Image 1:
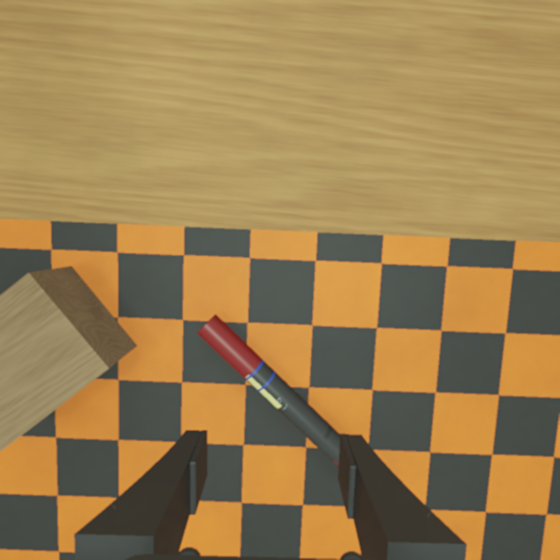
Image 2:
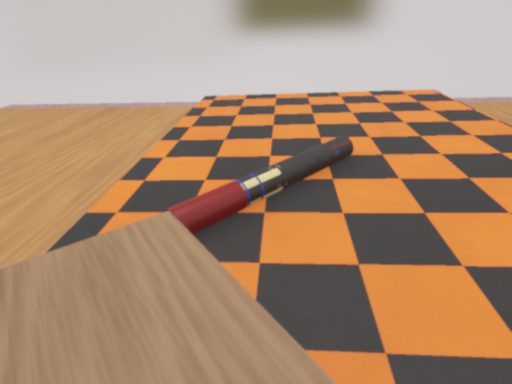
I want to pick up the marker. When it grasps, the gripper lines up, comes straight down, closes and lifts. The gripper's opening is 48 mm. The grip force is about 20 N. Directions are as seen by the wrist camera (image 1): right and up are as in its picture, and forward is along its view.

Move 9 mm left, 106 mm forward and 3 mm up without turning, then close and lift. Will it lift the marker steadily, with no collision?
Yes

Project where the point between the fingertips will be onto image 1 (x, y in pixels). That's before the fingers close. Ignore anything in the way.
(262, 376)

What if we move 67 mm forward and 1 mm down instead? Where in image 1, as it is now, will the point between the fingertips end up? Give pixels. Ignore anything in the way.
(275, 402)

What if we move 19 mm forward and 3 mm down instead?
(275, 441)

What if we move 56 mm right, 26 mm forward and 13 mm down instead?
(404, 457)

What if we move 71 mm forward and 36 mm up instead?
(275, 331)

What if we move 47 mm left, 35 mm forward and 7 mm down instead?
(170, 435)

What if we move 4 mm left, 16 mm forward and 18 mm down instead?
(263, 480)
